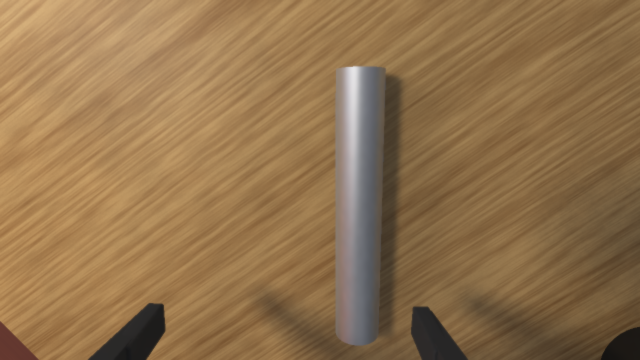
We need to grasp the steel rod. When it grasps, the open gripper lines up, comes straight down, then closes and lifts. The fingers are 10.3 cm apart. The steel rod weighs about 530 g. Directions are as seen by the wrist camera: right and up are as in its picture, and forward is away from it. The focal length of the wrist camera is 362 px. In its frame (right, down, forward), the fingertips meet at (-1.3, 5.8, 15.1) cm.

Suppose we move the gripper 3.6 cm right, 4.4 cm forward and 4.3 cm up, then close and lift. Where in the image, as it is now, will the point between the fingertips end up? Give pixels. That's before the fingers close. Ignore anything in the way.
(361, 207)

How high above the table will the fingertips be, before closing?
1.0 cm

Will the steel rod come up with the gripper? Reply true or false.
true

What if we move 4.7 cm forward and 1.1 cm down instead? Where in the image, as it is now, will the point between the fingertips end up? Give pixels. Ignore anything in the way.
(296, 306)

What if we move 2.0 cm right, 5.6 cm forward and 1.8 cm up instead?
(331, 249)
